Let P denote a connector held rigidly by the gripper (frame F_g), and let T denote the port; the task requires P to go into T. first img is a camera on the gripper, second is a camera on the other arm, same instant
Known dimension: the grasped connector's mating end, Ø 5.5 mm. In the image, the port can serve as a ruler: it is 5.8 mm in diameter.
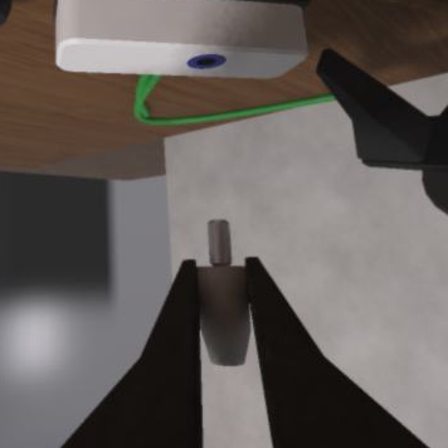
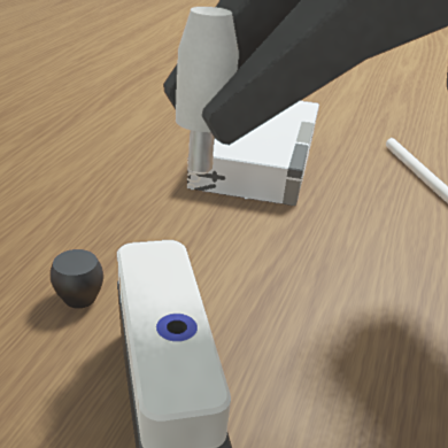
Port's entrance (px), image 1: (206, 61)
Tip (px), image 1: (218, 220)
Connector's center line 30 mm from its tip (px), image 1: (227, 353)
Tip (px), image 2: (200, 170)
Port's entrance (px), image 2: (176, 327)
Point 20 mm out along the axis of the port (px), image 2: (177, 268)
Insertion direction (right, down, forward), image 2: [-0.04, 0.75, 0.66]
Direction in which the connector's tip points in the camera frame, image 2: [-0.07, 0.78, 0.62]
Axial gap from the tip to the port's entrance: 44.8 mm
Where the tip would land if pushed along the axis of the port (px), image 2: (193, 318)
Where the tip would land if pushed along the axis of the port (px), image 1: (203, 54)
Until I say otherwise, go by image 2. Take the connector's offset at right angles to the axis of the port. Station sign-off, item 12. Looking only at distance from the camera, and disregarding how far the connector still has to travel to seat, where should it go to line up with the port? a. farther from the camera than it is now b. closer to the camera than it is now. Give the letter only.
b
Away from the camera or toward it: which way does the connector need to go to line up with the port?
toward
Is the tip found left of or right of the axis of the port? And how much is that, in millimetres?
Right, 4.5 mm
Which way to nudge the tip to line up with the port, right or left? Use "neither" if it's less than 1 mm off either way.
Left
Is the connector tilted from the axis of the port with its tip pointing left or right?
Left
